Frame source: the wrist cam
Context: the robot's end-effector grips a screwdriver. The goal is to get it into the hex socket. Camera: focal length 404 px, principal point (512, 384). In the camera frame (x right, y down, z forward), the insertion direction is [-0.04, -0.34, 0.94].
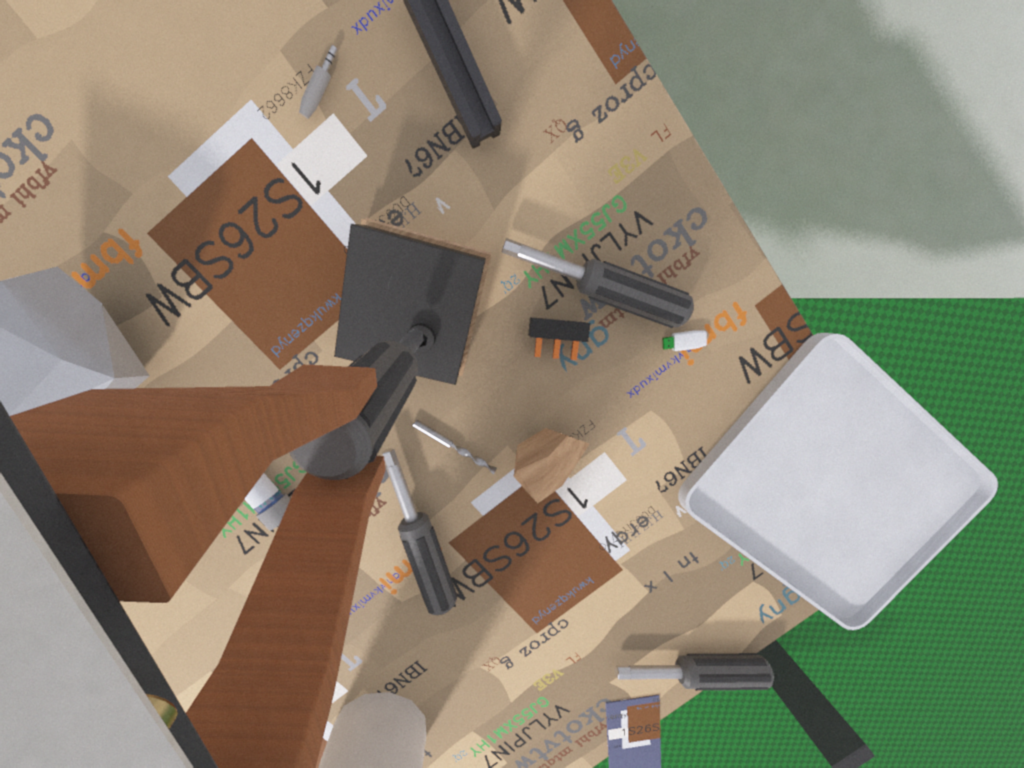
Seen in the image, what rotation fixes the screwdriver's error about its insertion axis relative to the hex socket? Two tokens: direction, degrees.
clockwise 12
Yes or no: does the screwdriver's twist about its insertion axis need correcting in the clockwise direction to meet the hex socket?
Yes
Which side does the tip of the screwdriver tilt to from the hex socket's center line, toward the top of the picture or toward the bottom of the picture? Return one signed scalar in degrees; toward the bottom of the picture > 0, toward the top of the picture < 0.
0
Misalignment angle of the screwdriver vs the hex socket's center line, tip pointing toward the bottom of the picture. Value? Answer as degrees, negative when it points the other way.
0
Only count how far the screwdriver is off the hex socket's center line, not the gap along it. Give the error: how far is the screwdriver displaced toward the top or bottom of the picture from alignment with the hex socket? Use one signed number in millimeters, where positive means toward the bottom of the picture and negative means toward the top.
-3.9 mm
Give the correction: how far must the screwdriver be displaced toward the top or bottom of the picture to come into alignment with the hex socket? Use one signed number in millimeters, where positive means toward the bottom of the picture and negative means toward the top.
+3.9 mm
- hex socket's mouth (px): (419, 339)
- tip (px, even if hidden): (416, 335)
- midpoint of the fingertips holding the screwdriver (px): (347, 421)
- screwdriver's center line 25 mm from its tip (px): (406, 347)
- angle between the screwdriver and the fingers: 7°
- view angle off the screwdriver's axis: 17°
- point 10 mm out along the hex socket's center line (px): (416, 344)
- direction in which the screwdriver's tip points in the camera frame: [-0.04, -0.34, 0.94]
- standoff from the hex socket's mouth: 7.2 mm
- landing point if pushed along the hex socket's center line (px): (418, 332)
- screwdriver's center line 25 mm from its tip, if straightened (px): (406, 347)
